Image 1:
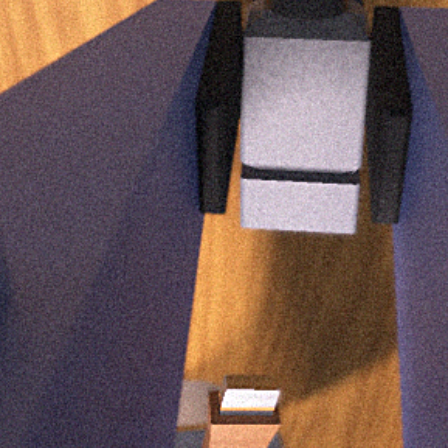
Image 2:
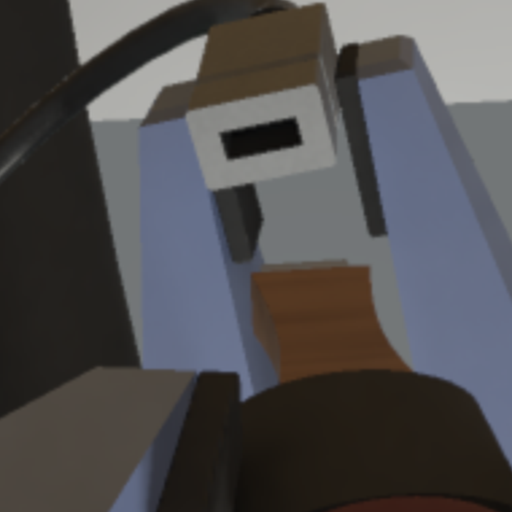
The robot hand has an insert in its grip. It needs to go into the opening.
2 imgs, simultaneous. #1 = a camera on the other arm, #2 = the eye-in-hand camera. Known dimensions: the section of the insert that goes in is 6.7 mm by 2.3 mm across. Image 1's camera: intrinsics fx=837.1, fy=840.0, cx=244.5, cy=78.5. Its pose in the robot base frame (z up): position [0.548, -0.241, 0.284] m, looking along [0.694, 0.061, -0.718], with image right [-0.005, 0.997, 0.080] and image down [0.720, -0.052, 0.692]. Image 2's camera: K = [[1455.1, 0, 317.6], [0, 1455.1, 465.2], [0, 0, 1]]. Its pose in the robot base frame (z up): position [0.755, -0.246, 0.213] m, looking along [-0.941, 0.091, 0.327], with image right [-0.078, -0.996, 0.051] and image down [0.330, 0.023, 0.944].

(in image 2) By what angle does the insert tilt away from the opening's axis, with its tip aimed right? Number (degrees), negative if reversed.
-8
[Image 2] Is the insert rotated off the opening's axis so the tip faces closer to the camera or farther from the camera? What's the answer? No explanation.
Farther
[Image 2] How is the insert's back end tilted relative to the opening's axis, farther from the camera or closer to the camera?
Closer
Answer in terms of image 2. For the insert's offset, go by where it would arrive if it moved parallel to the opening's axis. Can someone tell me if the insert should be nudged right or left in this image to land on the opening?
It should be nudged left.
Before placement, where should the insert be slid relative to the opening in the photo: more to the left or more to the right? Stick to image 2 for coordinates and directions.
It should be slid more to the left.
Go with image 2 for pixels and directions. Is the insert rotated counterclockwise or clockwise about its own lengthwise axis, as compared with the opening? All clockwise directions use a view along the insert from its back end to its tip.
Clockwise
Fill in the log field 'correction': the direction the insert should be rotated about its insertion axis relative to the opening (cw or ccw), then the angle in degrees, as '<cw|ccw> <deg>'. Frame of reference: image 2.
ccw 12
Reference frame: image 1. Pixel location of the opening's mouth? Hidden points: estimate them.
(298, 208)
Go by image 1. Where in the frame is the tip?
(252, 382)
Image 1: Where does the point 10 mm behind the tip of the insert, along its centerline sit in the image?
(237, 429)
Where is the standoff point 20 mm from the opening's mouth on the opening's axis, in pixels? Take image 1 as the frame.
(292, 345)
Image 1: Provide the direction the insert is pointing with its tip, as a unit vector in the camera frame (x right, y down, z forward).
[0.18, -0.81, -0.55]
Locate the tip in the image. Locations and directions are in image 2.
(303, 275)
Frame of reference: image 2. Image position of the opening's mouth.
(261, 138)
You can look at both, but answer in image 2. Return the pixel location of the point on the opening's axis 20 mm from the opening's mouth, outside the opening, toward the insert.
(244, 241)
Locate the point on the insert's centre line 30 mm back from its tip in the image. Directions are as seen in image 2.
(361, 451)
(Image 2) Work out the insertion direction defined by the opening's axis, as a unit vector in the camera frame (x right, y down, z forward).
[0.04, -0.59, 0.81]
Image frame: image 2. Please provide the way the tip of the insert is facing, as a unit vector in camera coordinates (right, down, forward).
[-0.12, -0.46, 0.88]
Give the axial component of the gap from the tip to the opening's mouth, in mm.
25 mm
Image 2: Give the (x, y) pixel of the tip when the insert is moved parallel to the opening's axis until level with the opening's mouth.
(315, 141)
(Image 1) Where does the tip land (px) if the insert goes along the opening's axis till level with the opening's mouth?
(254, 213)
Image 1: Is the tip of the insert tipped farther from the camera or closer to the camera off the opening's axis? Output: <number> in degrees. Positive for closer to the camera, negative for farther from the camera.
+7
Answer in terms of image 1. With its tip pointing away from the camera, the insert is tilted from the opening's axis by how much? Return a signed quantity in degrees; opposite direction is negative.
-7
